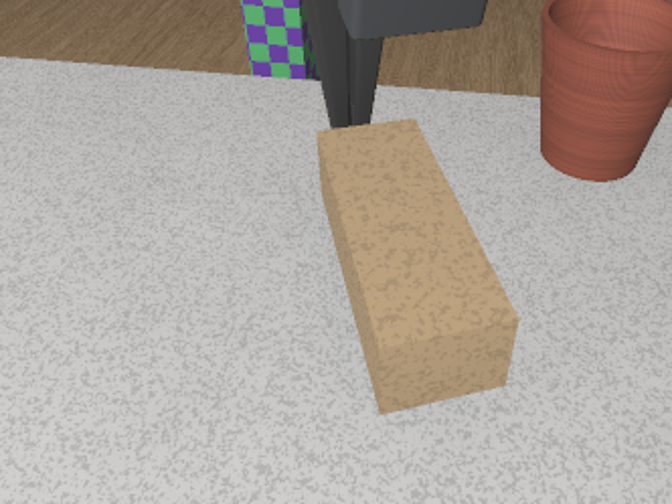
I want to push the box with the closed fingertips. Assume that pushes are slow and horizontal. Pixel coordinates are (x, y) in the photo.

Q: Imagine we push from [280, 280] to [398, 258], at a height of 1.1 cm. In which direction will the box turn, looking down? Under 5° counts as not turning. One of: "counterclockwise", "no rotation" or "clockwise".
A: no rotation
